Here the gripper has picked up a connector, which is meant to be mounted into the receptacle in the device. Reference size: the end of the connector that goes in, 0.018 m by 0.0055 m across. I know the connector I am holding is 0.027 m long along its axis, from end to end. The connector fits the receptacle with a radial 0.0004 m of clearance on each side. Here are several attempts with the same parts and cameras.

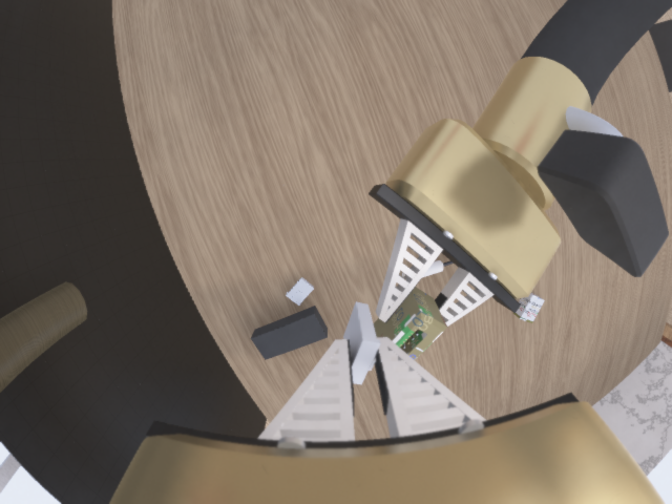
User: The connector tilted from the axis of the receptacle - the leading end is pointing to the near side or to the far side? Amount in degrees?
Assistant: 2° to the far side
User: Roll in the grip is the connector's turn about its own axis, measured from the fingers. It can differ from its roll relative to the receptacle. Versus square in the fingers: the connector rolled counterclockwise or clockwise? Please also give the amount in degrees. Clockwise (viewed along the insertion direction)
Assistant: 17° clockwise
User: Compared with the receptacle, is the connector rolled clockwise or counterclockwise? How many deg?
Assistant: 17° counterclockwise
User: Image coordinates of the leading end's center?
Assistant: [355, 321]
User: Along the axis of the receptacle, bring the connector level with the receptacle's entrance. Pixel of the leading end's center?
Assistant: [355, 319]

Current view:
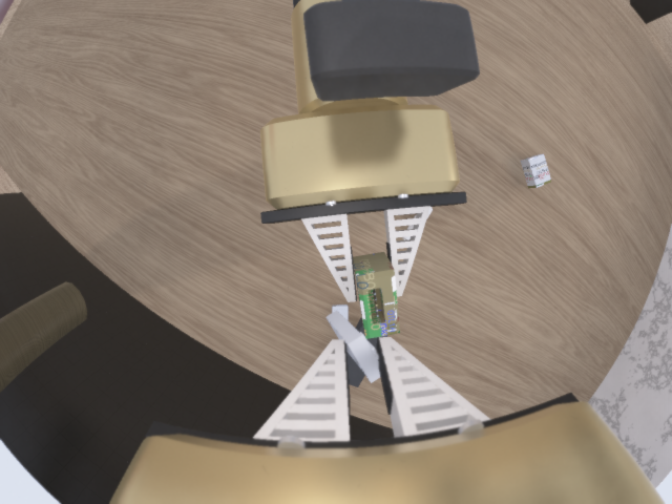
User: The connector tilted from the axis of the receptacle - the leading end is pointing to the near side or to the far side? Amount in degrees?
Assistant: 6° to the far side
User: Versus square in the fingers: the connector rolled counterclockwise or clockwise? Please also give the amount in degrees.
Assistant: 25° counterclockwise
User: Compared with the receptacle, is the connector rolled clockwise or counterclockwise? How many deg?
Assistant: 16° counterclockwise
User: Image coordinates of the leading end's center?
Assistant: [341, 329]
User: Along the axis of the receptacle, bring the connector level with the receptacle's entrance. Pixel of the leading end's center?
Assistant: [340, 311]

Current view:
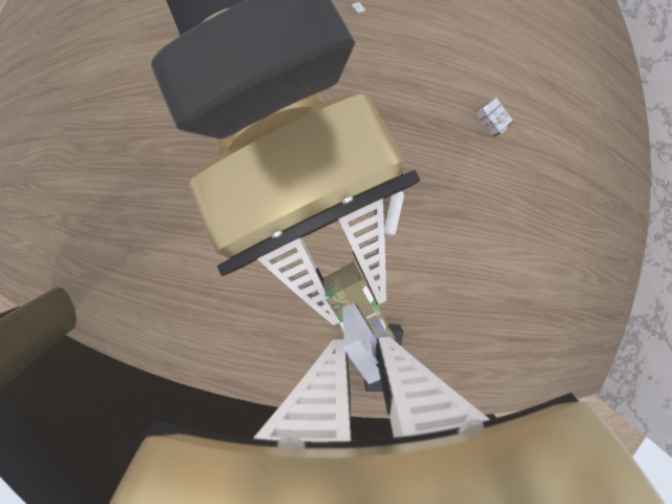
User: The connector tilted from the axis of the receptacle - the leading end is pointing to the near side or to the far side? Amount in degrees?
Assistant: 1° to the near side
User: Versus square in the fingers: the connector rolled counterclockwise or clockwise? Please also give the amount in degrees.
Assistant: 27° counterclockwise
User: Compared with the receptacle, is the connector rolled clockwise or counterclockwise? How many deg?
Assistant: 1° counterclockwise
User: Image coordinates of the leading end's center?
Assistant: [358, 322]
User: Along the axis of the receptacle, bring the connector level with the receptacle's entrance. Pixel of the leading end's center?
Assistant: [356, 318]
